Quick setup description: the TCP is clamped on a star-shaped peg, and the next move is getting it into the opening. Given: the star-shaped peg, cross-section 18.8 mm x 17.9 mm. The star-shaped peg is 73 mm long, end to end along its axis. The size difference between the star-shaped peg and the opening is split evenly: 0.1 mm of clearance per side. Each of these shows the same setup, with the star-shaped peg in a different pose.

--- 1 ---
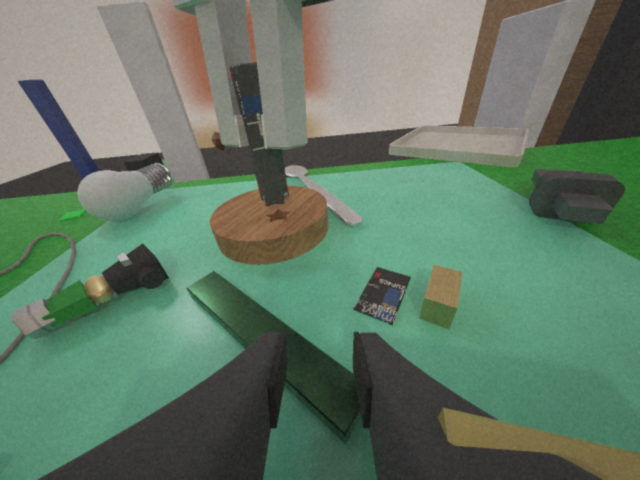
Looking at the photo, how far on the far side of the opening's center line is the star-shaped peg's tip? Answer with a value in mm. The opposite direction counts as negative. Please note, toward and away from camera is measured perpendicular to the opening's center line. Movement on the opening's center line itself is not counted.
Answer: 0.0

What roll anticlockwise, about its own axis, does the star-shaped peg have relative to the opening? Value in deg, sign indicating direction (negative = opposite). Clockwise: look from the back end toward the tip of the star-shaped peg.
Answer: 0

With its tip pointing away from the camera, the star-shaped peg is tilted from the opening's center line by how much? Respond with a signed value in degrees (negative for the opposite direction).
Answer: 0
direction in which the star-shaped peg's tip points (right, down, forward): [0.08, 0.82, 0.57]

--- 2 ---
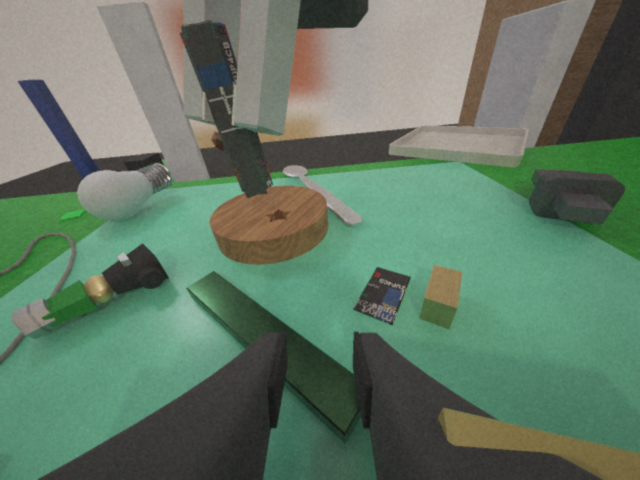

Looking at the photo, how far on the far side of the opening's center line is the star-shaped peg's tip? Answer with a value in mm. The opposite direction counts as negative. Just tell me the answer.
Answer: -11.6

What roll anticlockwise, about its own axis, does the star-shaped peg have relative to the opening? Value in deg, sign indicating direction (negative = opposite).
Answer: 2

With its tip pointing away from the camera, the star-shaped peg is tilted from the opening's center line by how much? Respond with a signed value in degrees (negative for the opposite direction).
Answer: 1
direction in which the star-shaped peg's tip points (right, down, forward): [0.16, 0.79, 0.59]

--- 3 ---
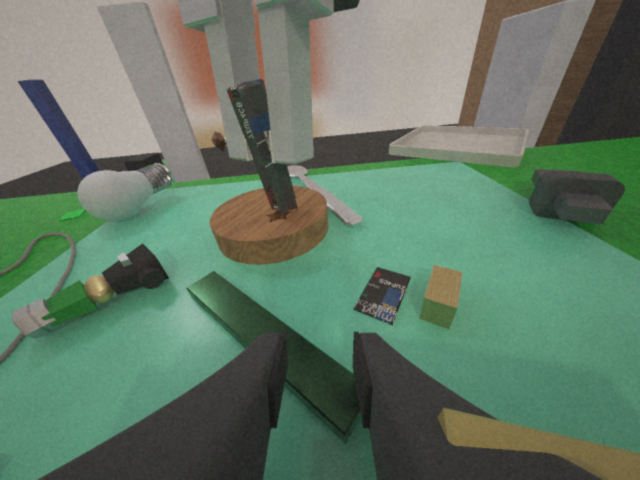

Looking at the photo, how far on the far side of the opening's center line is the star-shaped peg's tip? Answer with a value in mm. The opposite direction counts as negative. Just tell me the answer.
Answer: 1.9

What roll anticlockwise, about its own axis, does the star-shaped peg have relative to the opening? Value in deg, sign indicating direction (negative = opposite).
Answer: 18

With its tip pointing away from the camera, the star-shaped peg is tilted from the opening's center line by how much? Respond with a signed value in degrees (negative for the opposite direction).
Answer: 8
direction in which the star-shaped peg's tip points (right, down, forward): [0.16, 0.71, 0.69]

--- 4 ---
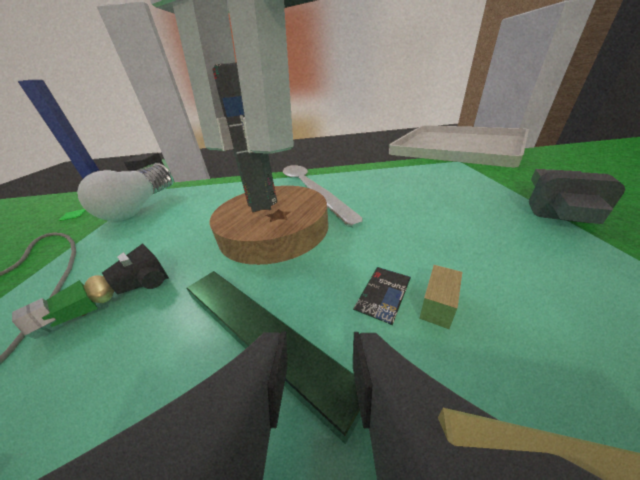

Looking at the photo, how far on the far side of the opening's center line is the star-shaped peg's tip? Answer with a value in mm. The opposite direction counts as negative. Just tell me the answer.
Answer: -6.2

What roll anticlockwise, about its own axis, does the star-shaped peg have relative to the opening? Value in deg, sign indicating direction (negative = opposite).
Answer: 0

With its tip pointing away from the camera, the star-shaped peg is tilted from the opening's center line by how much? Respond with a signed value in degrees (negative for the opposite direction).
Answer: -3
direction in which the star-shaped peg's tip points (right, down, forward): [0.09, 0.85, 0.52]

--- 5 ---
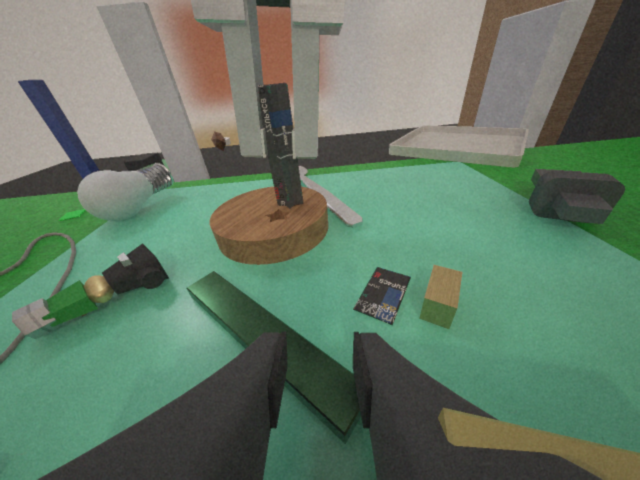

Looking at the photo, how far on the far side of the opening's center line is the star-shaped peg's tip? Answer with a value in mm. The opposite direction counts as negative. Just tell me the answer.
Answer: 11.4

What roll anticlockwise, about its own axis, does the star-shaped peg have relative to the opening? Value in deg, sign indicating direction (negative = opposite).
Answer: 26

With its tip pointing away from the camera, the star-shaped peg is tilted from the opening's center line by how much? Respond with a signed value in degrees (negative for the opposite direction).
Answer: -1
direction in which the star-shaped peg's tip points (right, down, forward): [0.08, 0.82, 0.56]
